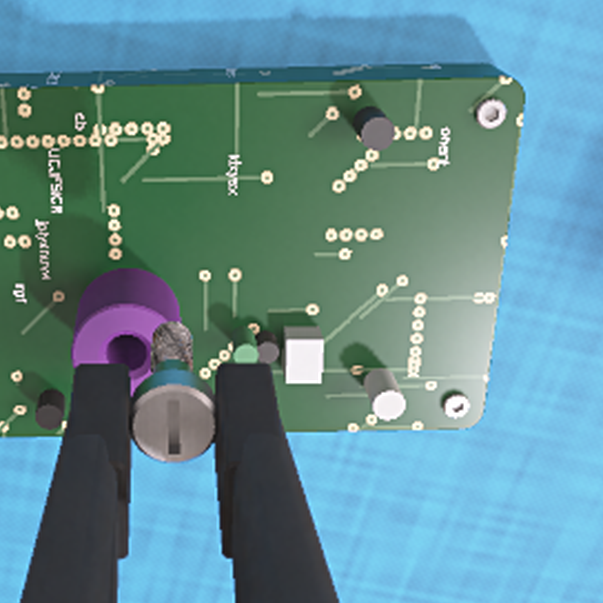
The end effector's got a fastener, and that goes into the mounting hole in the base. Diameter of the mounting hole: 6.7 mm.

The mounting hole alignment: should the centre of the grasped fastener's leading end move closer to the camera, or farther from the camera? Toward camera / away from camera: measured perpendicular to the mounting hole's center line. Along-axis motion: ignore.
farther

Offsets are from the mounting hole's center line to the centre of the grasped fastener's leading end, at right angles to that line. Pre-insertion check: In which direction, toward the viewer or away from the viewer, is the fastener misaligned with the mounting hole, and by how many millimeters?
Toward the viewer, 8 mm

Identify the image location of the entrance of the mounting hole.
(126, 356)

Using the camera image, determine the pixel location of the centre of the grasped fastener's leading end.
(171, 338)

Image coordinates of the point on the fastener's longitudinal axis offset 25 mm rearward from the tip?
(173, 420)

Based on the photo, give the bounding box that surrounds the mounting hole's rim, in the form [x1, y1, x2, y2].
[105, 337, 147, 374]

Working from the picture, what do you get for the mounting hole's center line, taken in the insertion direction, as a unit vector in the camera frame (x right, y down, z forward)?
[0.00, -0.45, 0.89]

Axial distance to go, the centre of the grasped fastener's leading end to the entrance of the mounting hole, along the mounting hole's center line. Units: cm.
1.0 cm

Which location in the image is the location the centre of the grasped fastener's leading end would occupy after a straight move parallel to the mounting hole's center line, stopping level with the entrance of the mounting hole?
(170, 311)

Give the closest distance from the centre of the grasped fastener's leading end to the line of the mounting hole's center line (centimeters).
1.0 cm

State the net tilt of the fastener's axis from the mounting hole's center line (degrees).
0°
